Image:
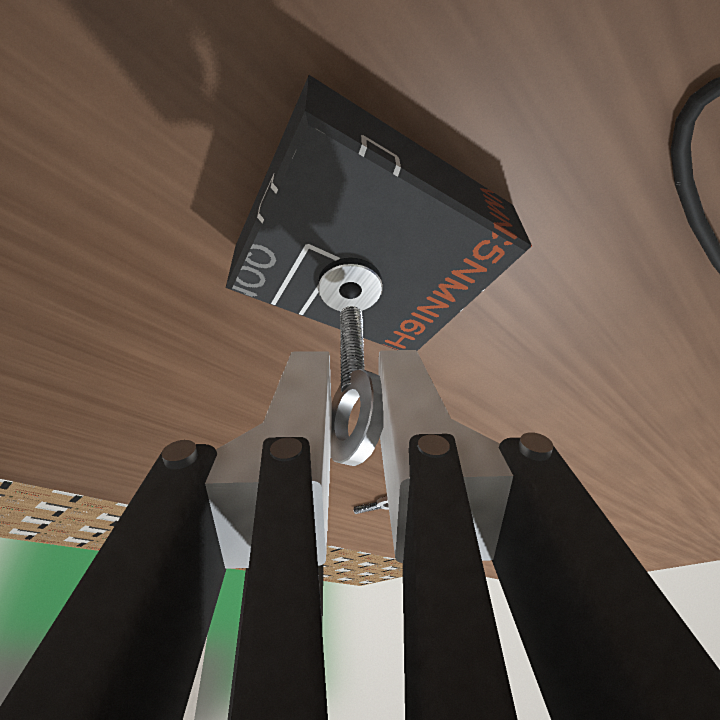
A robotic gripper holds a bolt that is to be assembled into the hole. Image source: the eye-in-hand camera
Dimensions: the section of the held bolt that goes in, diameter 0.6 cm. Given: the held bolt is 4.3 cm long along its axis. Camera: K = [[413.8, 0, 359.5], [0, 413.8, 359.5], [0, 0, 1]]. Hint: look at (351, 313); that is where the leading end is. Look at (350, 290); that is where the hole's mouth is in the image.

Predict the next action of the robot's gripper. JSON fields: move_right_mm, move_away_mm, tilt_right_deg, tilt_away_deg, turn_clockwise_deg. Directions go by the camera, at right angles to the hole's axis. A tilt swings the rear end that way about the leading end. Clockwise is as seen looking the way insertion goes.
{"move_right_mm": 0.0, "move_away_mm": -0.1, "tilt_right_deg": 0, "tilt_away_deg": 0, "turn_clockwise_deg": 0}
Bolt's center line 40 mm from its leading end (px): (354, 449)
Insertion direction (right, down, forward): [-0.04, -0.79, 0.61]
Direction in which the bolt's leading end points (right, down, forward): [-0.03, -0.79, 0.61]
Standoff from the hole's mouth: 0.0088 m
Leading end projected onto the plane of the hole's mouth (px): (350, 290)
